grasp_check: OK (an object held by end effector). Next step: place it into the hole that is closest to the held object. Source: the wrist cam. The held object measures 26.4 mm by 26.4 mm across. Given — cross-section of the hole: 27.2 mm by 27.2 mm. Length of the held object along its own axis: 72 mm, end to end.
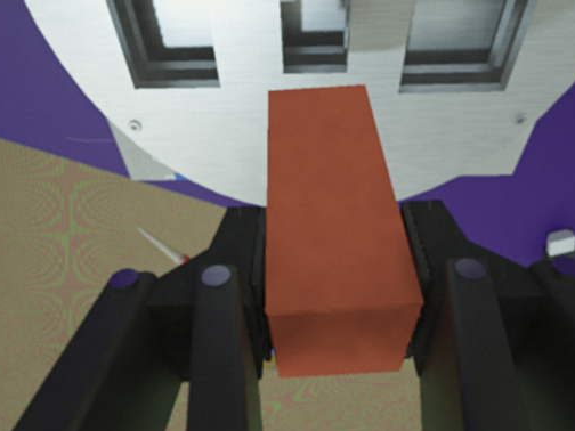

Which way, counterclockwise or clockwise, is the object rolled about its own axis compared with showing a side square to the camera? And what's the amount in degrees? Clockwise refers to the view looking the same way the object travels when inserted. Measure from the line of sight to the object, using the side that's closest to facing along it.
clockwise, 5.2°

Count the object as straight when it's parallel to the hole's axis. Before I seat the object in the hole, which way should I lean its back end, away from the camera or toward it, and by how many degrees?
Toward the camera, by 2.4 degrees.

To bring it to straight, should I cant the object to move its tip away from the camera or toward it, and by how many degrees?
Tip away from the camera, 2.4°

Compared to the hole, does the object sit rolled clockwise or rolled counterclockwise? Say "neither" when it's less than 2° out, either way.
neither

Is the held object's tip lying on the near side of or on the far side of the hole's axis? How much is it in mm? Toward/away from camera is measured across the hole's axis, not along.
0 mm

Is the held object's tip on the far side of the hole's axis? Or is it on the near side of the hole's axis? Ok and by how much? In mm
0 mm

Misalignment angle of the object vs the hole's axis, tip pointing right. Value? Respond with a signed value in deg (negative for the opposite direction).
-2.4

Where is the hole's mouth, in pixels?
(315, 39)

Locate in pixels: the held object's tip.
(316, 129)

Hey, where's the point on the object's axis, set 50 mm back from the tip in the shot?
(331, 260)

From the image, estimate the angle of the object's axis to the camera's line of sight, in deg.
33.7°

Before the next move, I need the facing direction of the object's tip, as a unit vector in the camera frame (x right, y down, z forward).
[-0.04, -0.79, 0.61]

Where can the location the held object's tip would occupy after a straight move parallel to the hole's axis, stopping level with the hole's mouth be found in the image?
(313, 38)

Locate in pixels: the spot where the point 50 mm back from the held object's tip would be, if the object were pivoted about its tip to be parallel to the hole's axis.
(322, 254)
